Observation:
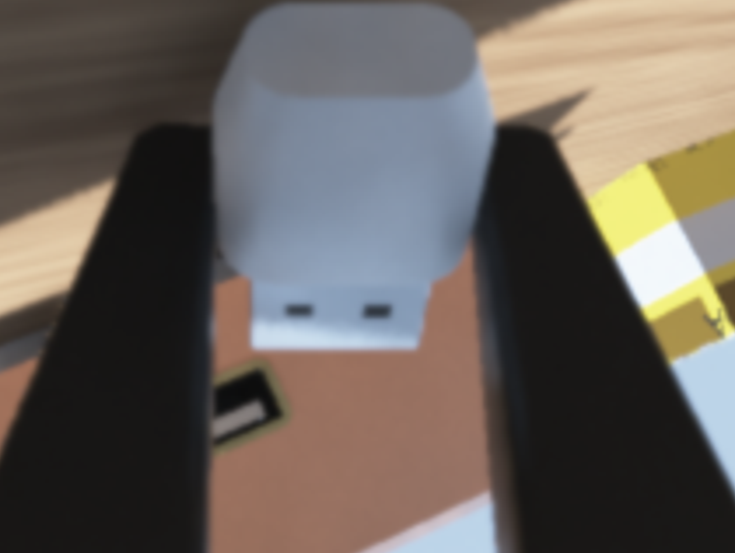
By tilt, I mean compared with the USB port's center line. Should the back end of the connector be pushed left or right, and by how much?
Right, 11°
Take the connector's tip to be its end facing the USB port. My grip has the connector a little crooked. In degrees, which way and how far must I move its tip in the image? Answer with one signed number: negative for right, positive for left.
11°
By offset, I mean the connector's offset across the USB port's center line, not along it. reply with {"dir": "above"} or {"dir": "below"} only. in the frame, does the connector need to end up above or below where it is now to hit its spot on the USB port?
{"dir": "below"}
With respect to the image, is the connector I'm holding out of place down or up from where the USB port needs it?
up
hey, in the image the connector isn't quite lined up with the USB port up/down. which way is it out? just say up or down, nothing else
up
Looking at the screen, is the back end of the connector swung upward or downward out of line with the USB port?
upward
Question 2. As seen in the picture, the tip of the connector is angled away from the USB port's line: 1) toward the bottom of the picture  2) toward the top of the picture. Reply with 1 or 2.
1
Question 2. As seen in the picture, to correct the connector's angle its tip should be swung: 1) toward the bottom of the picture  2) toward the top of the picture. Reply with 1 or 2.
2
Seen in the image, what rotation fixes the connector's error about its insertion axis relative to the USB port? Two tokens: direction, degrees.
anticlockwise 27
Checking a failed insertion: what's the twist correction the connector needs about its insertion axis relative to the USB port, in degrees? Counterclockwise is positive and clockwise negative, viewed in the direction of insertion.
27°
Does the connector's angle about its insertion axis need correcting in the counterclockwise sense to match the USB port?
Yes.
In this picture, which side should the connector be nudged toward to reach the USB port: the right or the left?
It should be nudged toward the left.
